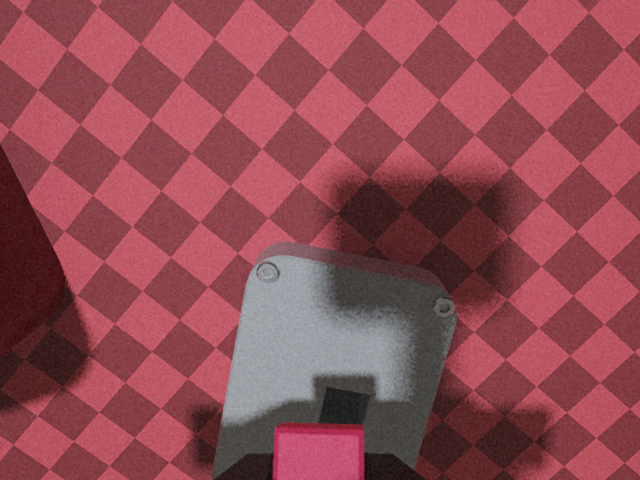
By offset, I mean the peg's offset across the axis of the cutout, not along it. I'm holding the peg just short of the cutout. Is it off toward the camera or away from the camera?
It's off toward the camera.
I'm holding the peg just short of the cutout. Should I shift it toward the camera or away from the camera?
I should shift it away from the camera.
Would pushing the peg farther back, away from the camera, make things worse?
No
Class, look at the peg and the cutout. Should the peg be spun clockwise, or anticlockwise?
clockwise
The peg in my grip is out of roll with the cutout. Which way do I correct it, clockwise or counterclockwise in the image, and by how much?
Clockwise, by 12°.
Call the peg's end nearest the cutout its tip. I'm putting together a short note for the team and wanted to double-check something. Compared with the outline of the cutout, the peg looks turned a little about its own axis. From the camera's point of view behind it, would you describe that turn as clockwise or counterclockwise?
Counterclockwise
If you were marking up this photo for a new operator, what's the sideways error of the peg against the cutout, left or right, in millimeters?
Left, 4.5 mm
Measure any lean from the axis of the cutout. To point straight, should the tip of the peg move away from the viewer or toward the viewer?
toward
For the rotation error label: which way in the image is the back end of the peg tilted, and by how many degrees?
Left, 3°
